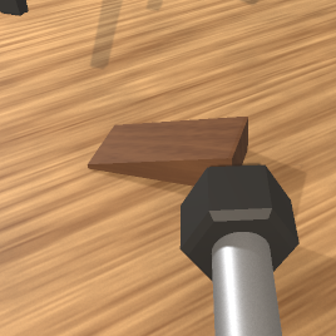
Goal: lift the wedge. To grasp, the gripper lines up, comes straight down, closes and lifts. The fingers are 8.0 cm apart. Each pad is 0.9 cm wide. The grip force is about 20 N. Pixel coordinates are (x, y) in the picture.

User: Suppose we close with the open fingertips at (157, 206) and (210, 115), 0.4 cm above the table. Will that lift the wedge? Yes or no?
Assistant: Yes
